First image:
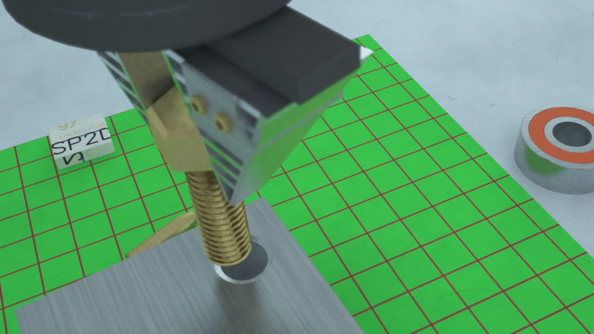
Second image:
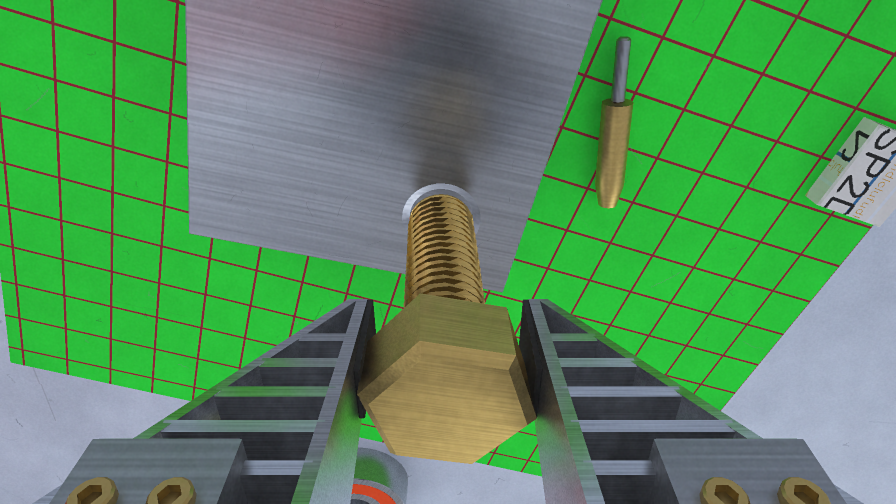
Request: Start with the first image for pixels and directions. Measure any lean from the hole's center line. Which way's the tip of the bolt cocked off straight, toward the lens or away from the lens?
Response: Toward
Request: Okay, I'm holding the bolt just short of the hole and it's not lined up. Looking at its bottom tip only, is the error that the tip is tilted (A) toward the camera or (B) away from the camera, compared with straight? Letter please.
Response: A
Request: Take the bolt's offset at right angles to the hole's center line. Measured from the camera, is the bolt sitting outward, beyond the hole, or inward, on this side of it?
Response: Inward
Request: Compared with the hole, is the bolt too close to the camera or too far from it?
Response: Too close
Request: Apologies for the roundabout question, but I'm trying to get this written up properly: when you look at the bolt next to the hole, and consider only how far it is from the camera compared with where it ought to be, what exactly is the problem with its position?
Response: It's too close to the camera
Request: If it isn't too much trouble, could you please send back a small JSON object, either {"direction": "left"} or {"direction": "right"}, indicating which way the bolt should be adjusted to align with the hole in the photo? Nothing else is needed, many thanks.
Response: {"direction": "right"}
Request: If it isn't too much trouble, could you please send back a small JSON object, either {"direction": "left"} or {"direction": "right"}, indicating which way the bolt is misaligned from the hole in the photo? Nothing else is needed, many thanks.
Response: {"direction": "left"}
